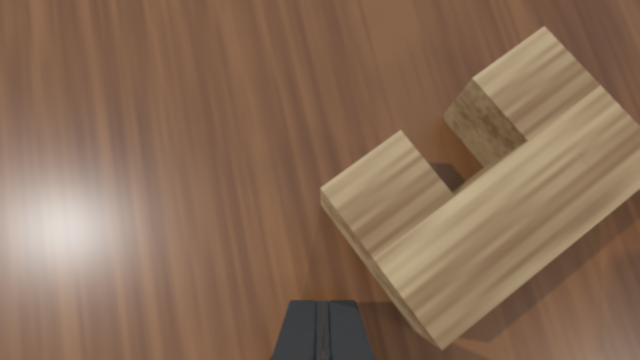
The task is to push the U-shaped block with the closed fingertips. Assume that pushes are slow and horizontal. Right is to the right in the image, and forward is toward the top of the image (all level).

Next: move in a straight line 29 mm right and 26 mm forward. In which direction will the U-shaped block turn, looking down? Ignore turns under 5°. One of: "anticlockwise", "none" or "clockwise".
none
